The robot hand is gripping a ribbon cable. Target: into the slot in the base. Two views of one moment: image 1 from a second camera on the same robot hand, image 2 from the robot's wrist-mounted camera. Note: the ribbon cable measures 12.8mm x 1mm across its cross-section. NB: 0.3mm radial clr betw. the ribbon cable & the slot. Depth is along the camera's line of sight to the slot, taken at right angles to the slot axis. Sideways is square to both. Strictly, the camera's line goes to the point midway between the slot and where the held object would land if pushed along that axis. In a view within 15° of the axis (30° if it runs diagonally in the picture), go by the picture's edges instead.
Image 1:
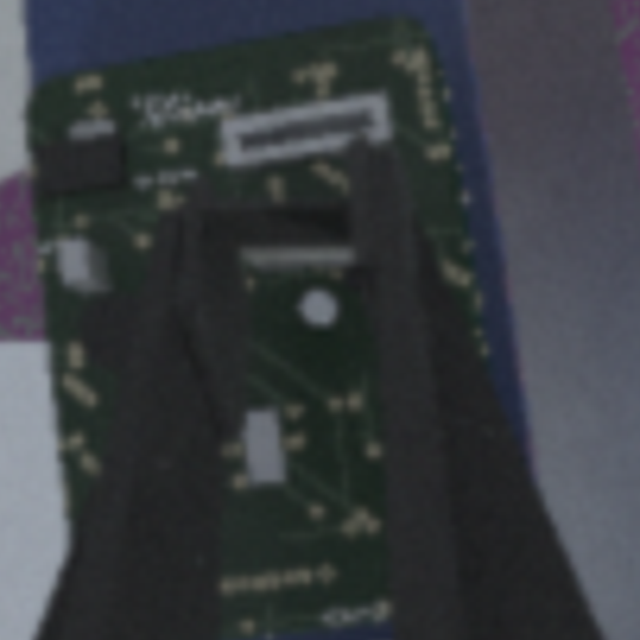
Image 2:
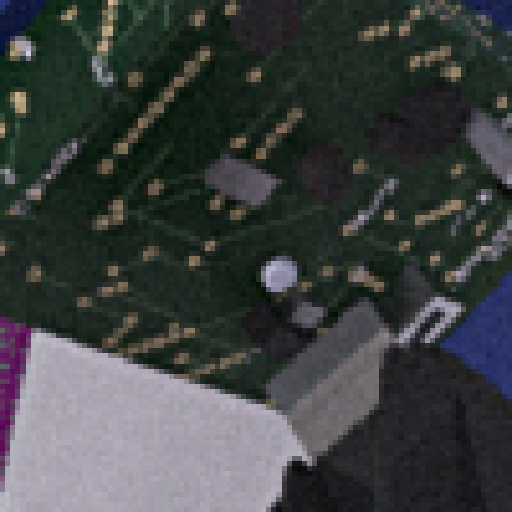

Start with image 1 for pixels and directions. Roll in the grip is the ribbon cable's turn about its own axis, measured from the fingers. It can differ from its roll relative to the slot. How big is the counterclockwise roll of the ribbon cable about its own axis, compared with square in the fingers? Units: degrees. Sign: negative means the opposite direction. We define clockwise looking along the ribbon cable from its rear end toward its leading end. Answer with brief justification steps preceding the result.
Across its leading end, its midline runs from [259, 263] to [391, 260]
Square in the fingers, that would run from [261, 278] to [389, 245]
So it's rolled about 14° clockwise
So: -14
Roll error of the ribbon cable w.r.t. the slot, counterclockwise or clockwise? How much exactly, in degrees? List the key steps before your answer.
Across its leading end, its midline runs from [259, 263] to [391, 260]
Matched to the slot, that would run from [260, 272] to [390, 251]
So it's rolled about 8° clockwise
So: 8° clockwise
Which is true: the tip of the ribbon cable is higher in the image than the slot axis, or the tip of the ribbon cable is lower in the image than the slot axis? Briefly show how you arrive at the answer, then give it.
Leading end at [325, 262], slot at [305, 129]
Gap along the axis ≈ 1.8 mm
Pushed straight in, it lands at [328, 265]
Its miss has a component of 136.4 px toward the bottom of the picture
Scale that way ≈ 10.0 px/mm
Offset = 136.4 / 10.0 = 13.6 mm
So: lower
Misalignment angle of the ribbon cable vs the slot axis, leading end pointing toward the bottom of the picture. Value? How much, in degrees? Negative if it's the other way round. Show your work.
Leading end at [325, 262]
20 mm back along its center line: [288, 224]
If it were straight, that would be at [288, 224]
The difference has a component of 0.0 px toward the bottom of the picture
At about 11.36 px/mm, that's 0.0 / 11.36 = 0.0 mm
Its rear end leans asin(0.0 / 20) = 0° that way
So: 0
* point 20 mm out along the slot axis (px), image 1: [267, 78]
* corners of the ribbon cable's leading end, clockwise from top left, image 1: [259, 257], [391, 255], [391, 266], [259, 268]
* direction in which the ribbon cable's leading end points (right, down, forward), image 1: [0.19, 0.26, 0.95]
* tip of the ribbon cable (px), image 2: [316, 343]
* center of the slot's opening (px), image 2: [395, 359]
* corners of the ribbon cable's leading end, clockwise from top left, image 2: [264, 385], [364, 297], [370, 300], [269, 389]
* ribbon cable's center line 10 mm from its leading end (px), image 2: [367, 418]
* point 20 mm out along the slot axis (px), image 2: [497, 504]
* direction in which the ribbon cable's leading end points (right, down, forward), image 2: [-0.46, -0.59, 0.66]
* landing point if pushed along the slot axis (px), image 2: [308, 330]
